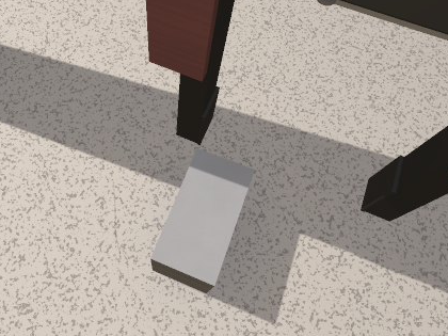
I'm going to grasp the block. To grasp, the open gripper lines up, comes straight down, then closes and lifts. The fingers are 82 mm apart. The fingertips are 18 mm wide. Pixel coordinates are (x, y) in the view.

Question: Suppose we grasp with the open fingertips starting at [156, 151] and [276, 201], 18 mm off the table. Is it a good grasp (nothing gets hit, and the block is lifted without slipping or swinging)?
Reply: Yes
